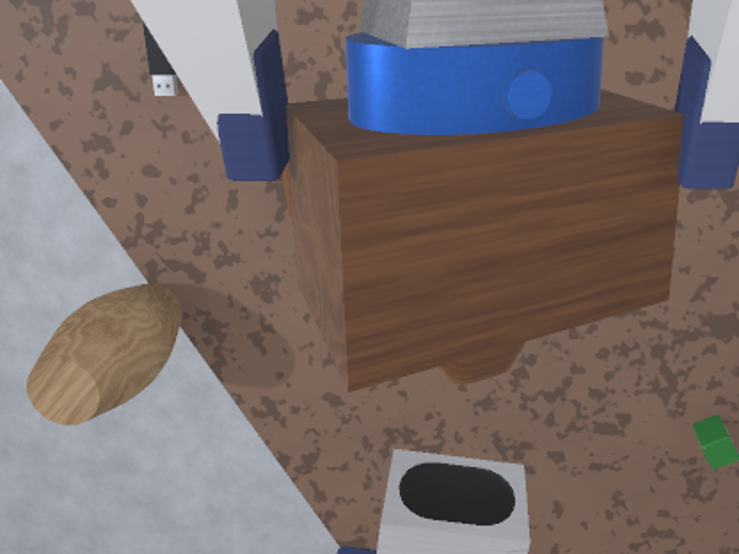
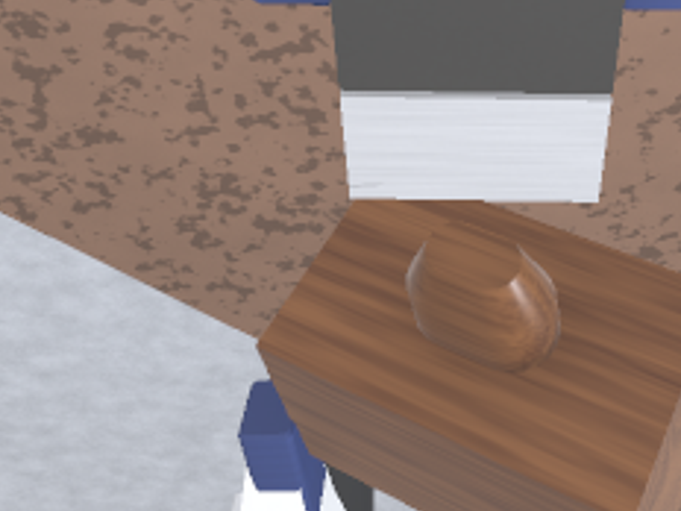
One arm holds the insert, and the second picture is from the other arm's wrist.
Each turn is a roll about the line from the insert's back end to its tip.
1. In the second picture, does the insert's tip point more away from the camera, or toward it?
toward
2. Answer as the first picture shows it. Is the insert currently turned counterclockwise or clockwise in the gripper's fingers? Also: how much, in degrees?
27° counterclockwise
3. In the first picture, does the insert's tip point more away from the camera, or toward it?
away
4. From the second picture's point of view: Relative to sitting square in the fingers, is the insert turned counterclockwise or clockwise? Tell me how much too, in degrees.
27° clockwise
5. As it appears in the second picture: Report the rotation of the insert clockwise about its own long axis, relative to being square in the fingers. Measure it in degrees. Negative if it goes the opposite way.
27
